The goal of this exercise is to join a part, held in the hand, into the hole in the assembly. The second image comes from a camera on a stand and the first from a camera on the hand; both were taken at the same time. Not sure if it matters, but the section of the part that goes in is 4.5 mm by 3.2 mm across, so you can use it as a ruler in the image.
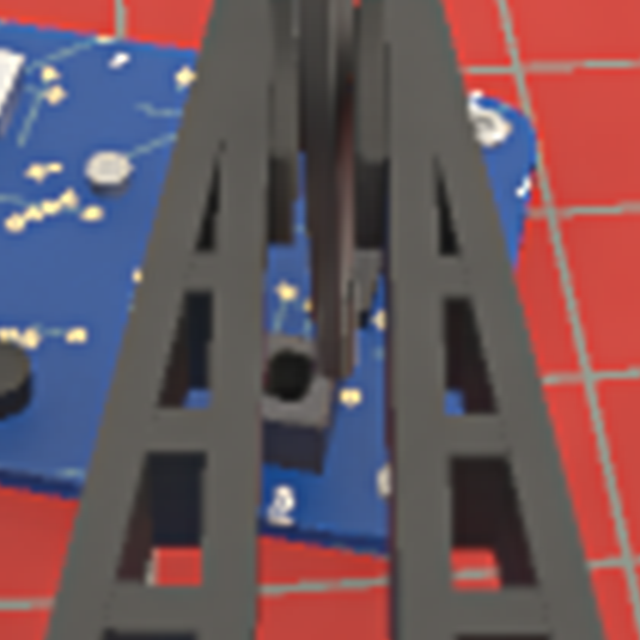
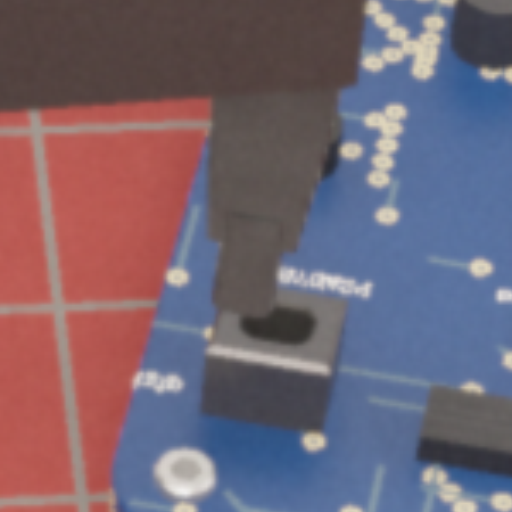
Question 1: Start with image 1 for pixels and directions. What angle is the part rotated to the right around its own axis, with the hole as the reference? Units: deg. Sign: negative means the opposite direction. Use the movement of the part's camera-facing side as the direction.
3

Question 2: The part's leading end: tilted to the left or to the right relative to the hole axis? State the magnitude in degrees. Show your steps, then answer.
Leading end at (336, 360)
30 mm back along its center line: (326, 77)
If it were straight, that would be at (347, 90)
The difference has a component of 21.1 px to the left
At about 14.31 px/mm, that's 21.1 / 14.31 = 1.5 mm
Its top leans asin(1.5 / 30) = 3° that way, so its leading end points to the right
Final answer: right, 3 degrees

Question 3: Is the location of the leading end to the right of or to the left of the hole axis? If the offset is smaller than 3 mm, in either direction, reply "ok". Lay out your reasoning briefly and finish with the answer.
Leading end at (336, 360), hole at (288, 374)
Gap along the axis ≈ 5.8 mm
Pushed straight in, it lands at (334, 404)
Its miss has a component of 46.8 px to the right
Scale that way ≈ 12.2 px/mm
Offset = 46.8 / 12.2 = 3.8 mm
Final answer: right

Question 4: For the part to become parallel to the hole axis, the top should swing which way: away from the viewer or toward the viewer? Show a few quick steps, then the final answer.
If it were straight, the part would be seen about 39° from end-on
It's seen about 41° from end-on
Its top leans 41 - 39 = 2° away from the viewer, so its leading end points toward the viewer
Final answer: toward

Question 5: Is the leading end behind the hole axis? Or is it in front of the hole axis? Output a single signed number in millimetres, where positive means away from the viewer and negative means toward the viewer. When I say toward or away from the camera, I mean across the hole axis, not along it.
-3.0

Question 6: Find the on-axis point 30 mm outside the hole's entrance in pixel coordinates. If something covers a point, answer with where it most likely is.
(292, 117)

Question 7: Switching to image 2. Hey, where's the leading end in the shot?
(242, 300)

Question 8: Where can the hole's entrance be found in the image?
(277, 322)

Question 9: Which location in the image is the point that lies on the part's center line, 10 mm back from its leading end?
(259, 192)

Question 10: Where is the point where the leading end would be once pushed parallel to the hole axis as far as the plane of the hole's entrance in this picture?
(236, 358)
